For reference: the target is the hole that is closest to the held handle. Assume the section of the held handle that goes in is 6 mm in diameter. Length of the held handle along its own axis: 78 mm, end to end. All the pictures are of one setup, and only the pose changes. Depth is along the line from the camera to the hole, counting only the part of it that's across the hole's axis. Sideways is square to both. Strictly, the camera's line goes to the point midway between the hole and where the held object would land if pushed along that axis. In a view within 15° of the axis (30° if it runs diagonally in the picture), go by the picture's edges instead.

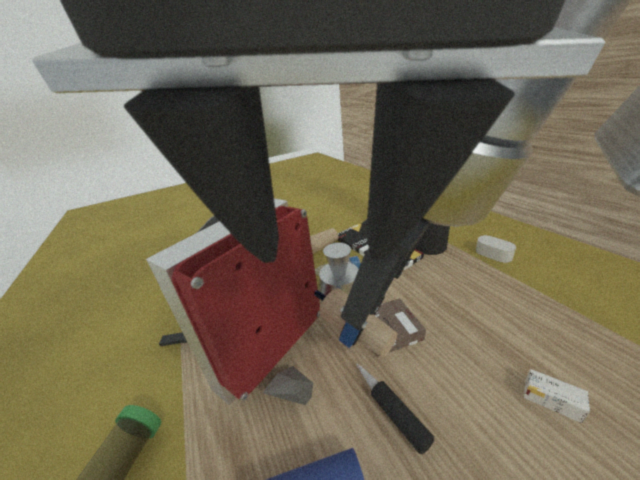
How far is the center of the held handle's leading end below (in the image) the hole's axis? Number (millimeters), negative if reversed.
3.4
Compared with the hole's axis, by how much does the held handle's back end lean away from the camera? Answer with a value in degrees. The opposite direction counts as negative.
-1
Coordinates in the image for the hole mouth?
(307, 285)

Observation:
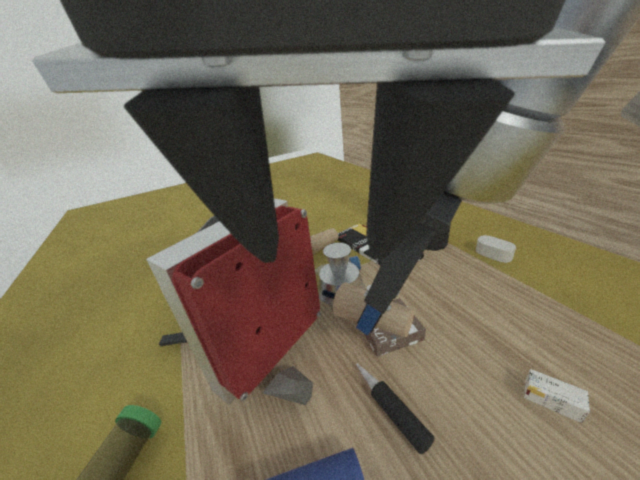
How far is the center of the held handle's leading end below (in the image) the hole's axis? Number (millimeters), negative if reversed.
0.7
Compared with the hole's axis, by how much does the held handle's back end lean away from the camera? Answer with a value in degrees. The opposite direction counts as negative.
2
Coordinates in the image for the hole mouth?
(307, 285)

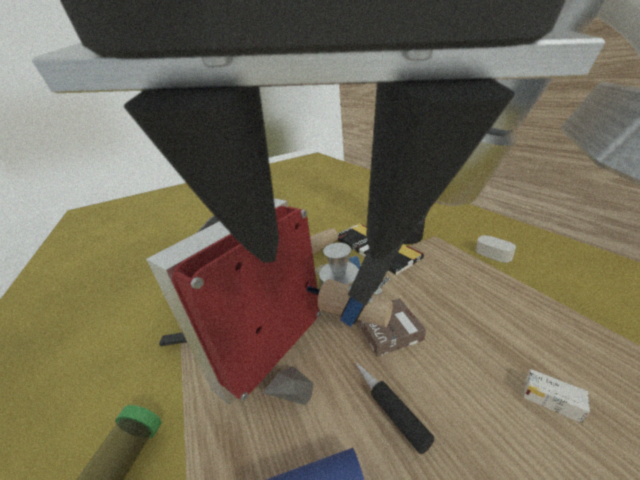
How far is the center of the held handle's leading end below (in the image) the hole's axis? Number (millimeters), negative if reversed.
2.7
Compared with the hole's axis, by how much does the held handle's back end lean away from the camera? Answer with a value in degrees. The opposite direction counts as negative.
5
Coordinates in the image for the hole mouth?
(307, 285)

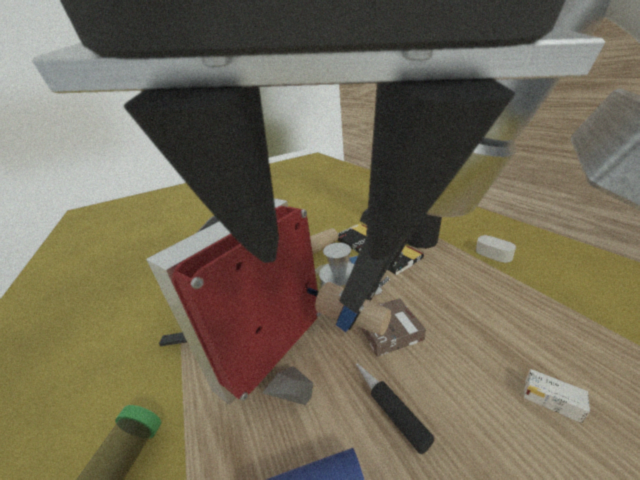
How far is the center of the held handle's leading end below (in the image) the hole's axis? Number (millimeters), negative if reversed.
3.9
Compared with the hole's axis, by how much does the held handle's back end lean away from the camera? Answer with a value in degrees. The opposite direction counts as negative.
2
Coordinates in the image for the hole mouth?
(307, 285)

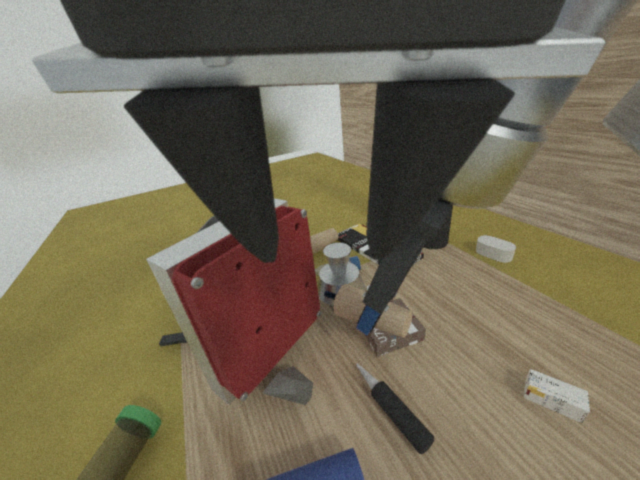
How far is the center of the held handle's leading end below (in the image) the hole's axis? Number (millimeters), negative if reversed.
0.7
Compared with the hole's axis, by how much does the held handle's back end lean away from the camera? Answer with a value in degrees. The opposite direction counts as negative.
-1
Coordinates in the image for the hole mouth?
(307, 285)

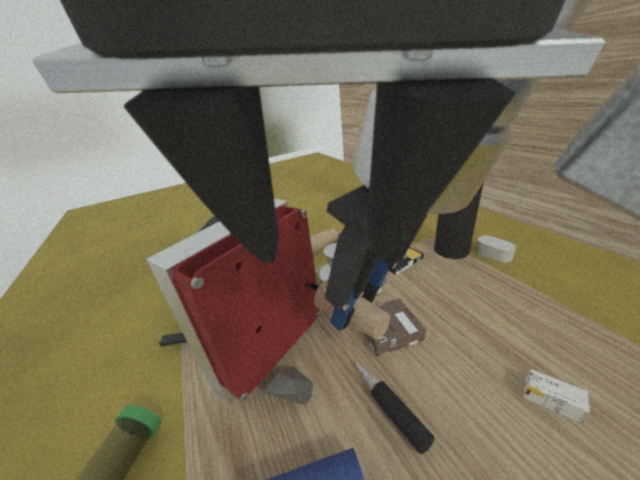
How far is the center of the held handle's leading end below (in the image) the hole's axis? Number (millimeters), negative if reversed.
-1.6
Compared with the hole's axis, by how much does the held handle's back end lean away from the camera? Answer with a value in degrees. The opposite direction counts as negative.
-6
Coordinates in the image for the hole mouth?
(307, 285)

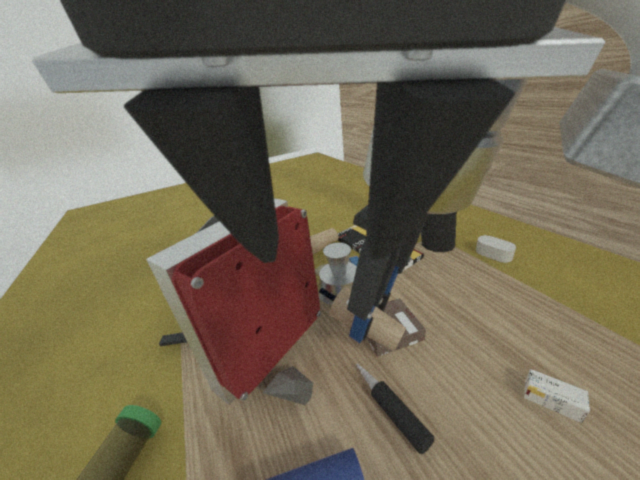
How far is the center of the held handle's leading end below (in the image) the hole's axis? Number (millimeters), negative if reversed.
-0.4
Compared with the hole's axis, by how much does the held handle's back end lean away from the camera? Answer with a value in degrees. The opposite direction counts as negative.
13
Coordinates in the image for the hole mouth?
(307, 285)

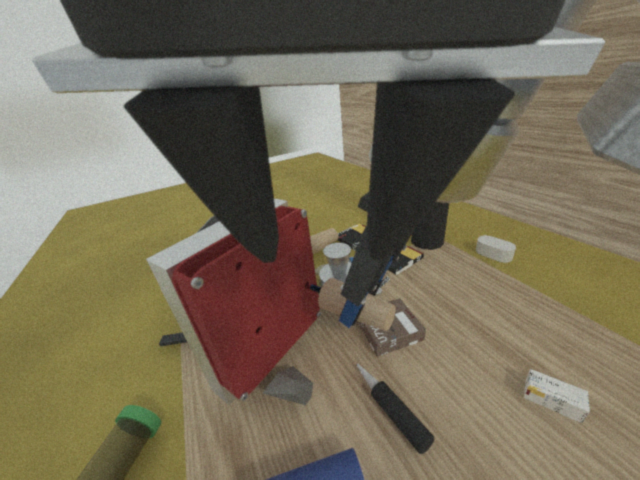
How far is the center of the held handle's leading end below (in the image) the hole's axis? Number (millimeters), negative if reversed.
0.0
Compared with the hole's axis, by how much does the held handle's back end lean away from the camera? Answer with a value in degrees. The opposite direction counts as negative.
0
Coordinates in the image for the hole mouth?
(307, 285)
